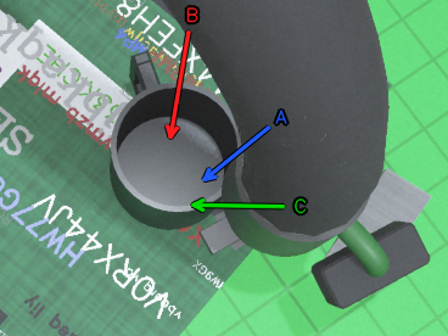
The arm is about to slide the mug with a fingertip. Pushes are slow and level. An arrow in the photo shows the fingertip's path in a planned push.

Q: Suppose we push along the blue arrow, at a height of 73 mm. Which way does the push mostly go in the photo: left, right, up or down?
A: left

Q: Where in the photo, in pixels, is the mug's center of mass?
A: (169, 153)

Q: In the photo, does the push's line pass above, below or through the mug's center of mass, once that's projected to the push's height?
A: Below it

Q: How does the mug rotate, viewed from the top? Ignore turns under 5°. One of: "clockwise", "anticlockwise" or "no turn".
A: clockwise
